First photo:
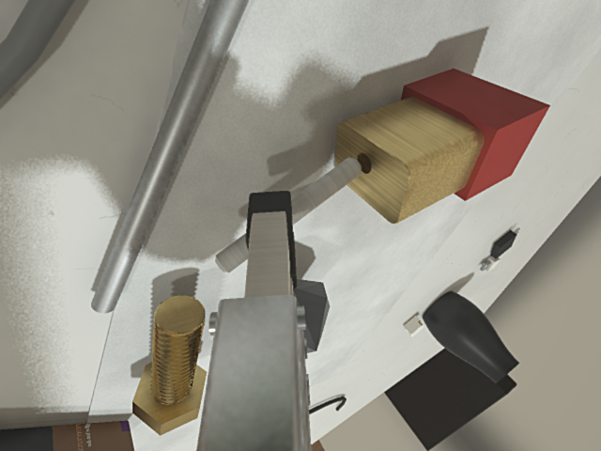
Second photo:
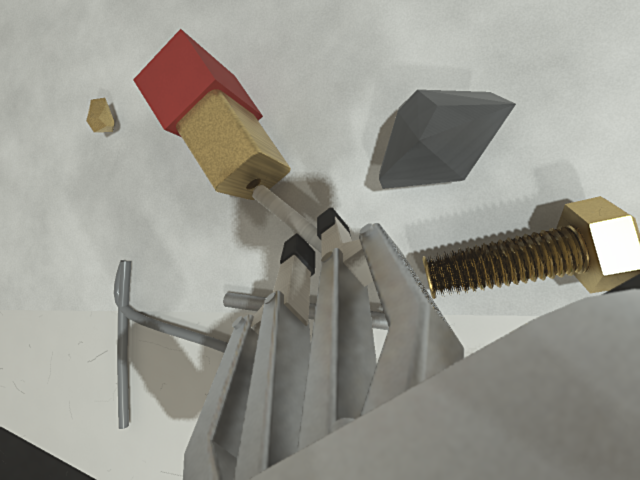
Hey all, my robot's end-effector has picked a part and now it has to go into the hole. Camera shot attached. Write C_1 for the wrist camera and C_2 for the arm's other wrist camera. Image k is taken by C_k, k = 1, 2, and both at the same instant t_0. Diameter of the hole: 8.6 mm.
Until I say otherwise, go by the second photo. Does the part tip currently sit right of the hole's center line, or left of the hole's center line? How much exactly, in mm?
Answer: 0.4 mm left
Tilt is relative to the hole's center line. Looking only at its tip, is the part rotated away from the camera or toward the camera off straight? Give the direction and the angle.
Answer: Away from the camera, 7°
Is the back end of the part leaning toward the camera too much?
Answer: Yes
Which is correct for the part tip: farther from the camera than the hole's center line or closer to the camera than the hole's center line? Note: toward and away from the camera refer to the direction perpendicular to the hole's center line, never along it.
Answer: farther
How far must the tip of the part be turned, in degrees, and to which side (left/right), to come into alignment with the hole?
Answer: 16 degrees, right
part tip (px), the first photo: (356, 164)
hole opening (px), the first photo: (364, 163)
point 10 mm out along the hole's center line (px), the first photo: (343, 172)
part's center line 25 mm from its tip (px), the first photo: (305, 202)
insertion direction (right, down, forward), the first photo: [0.85, -0.40, 0.33]
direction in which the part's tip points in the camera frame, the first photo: [0.79, -0.60, 0.11]
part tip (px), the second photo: (256, 190)
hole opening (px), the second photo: (253, 184)
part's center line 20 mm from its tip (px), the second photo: (285, 213)
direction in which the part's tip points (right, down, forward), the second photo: [-0.75, -0.61, 0.25]
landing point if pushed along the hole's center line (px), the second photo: (253, 185)
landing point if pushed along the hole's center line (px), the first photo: (363, 161)
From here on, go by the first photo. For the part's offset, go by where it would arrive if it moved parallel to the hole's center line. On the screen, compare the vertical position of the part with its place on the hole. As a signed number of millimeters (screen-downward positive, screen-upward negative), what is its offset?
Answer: -0.8 mm
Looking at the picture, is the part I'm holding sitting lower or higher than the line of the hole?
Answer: higher
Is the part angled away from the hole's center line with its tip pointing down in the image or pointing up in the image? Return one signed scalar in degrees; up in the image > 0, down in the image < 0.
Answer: 13
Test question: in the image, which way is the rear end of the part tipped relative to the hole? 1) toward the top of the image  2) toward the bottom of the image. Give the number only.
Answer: 2
